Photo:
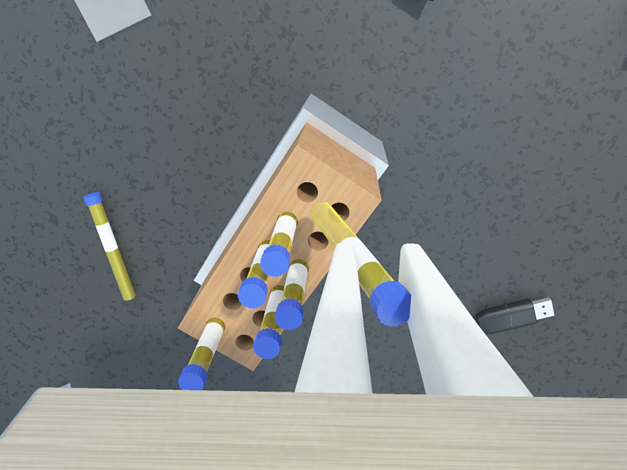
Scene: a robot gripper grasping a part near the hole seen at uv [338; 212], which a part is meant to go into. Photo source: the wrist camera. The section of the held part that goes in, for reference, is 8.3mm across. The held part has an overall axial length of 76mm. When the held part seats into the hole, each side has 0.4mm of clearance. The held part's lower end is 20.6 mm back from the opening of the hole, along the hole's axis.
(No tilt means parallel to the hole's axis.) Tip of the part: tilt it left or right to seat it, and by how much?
Right by 17°
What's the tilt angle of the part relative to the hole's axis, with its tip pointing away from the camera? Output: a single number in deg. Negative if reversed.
2
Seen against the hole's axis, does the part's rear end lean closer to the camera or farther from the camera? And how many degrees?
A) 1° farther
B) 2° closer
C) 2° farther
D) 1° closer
B
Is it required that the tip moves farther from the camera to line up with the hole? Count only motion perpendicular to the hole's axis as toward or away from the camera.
yes
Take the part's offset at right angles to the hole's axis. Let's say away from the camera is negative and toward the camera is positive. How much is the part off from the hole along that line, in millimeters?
+7.3 mm
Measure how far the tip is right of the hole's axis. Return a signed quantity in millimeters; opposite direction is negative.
-7.1
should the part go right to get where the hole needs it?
yes
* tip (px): (321, 211)
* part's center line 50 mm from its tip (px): (363, 265)
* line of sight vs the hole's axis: 20°
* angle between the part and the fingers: 15°
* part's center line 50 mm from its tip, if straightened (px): (313, 268)
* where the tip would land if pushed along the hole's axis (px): (323, 194)
